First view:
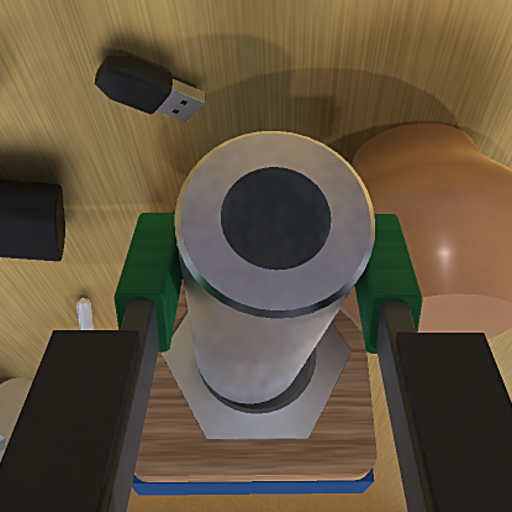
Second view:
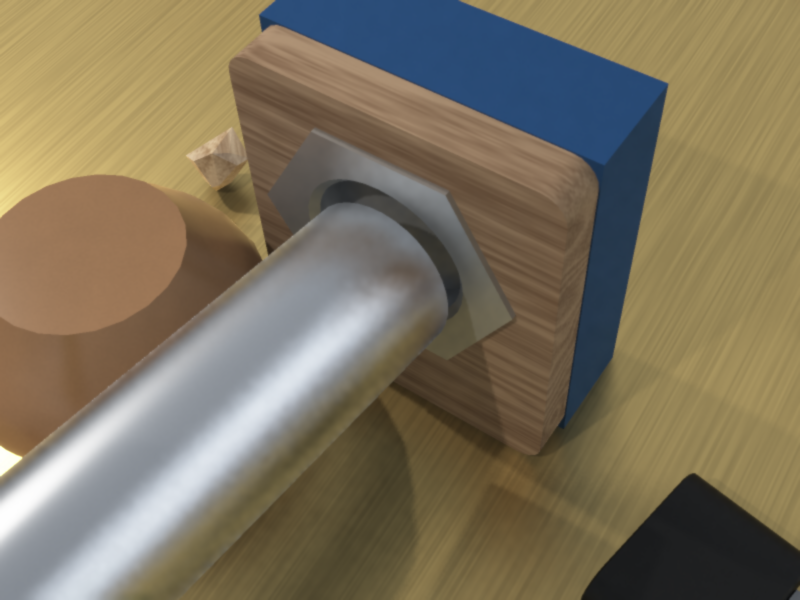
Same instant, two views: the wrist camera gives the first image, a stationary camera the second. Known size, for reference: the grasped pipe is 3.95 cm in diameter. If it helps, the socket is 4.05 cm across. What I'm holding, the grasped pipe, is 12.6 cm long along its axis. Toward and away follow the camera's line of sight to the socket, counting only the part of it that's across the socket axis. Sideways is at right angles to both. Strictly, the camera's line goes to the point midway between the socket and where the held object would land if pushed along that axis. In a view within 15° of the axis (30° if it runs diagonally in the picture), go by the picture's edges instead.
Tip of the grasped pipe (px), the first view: [249, 347]
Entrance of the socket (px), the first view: [256, 352]
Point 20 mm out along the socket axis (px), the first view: [257, 333]
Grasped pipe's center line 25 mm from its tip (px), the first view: [252, 332]
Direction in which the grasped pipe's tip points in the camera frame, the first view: [-0.05, 0.41, 0.91]
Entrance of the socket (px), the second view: [383, 253]
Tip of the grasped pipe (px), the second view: [378, 275]
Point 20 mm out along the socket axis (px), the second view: [333, 310]
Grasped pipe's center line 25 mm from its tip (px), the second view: [309, 338]
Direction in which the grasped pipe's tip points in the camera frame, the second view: [0.59, -0.57, 0.57]
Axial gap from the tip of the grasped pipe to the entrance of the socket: 5.9 mm
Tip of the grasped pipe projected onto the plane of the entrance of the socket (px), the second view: [393, 258]
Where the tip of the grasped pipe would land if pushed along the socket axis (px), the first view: [249, 352]
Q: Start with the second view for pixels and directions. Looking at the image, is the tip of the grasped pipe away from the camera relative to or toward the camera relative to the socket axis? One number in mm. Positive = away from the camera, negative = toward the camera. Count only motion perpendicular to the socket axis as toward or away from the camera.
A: -1.3
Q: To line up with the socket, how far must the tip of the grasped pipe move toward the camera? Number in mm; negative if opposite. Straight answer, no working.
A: -1.3
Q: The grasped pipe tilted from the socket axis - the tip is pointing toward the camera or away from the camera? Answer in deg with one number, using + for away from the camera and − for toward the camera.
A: +6
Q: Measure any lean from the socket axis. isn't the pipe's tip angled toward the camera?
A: no
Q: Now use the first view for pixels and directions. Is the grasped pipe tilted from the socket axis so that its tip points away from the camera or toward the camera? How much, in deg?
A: 8° away
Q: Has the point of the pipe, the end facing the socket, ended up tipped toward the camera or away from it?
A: Away from it
